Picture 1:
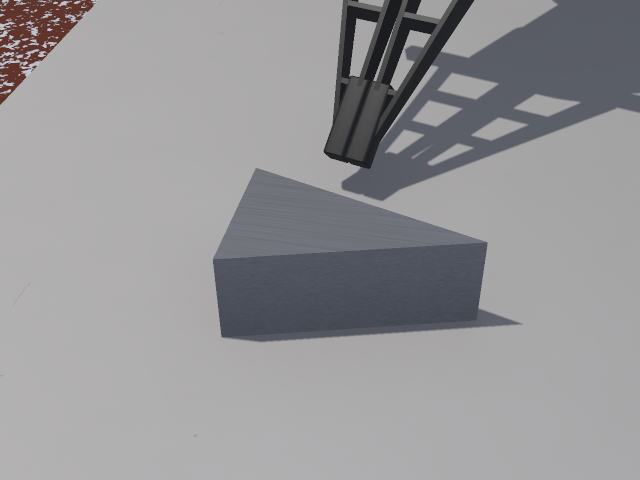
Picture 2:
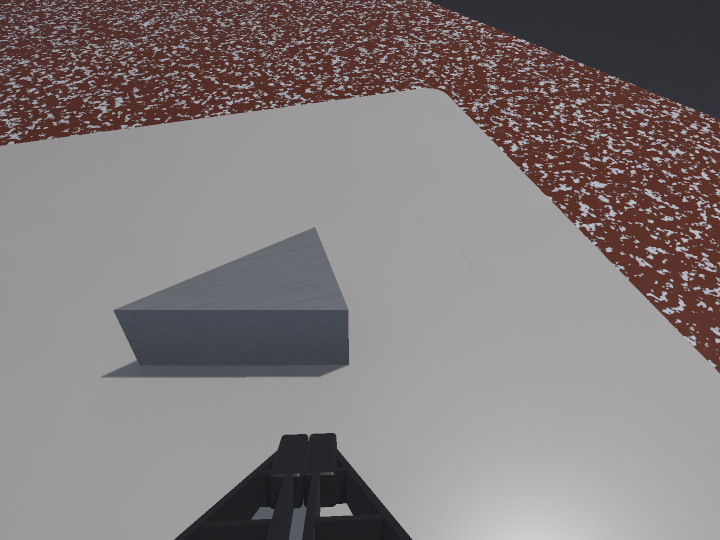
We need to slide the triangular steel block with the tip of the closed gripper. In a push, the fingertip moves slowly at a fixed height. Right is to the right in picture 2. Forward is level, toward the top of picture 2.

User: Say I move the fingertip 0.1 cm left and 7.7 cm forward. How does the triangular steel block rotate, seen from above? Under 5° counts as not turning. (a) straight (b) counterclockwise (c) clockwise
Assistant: b

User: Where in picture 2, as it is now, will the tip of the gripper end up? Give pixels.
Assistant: (321, 269)

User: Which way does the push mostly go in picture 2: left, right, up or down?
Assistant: up

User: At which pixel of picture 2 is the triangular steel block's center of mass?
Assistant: (267, 308)

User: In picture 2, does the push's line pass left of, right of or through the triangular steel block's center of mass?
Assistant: Right of it

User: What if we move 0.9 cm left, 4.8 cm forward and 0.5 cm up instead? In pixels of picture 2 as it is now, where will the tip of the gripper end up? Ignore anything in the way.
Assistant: (292, 315)

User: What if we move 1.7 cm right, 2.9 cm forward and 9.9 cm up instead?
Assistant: (374, 87)

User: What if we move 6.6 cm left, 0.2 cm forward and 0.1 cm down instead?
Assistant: (93, 441)

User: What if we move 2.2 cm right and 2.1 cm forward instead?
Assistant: (379, 386)
